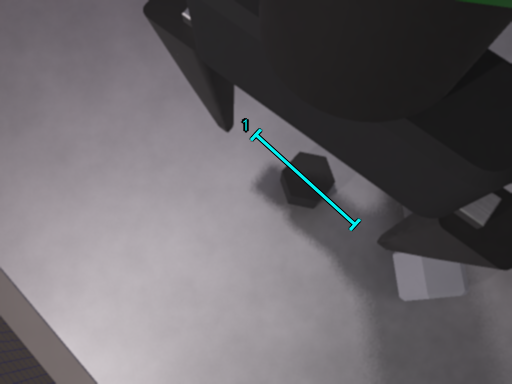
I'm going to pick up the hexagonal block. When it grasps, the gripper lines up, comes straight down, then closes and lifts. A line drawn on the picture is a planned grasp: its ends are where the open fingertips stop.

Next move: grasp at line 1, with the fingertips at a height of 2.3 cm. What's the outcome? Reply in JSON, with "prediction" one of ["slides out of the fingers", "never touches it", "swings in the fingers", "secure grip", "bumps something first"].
{"prediction": "secure grip"}
